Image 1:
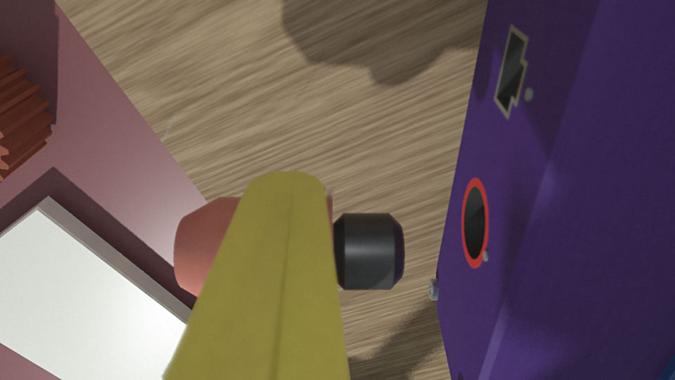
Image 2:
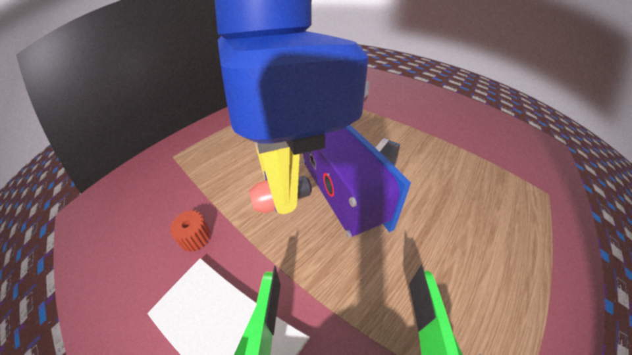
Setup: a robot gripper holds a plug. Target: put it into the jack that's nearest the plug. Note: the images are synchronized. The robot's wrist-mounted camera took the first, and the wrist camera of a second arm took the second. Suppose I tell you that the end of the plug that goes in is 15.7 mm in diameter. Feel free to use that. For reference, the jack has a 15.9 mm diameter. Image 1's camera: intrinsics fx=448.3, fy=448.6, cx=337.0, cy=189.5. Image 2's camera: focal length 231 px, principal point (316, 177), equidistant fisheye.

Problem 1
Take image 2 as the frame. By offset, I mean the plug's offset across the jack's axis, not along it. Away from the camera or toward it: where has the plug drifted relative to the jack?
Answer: Toward it

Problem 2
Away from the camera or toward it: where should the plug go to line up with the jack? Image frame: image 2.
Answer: Away from it

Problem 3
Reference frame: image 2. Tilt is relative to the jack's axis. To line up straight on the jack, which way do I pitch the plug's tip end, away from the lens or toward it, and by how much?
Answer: Toward the lens, 2°

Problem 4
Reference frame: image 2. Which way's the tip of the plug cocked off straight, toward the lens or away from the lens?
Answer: Away
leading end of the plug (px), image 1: (400, 251)
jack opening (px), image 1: (473, 222)
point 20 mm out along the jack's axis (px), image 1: (382, 219)
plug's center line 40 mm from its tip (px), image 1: (204, 251)
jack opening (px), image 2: (328, 184)
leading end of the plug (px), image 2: (309, 185)
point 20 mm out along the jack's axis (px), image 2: (304, 192)
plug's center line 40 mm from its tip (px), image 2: (256, 199)
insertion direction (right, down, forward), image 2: [0.92, -0.27, 0.27]
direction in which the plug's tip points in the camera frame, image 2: [0.92, -0.24, 0.30]
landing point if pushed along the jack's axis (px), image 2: (329, 178)
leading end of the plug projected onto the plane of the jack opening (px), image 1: (481, 253)
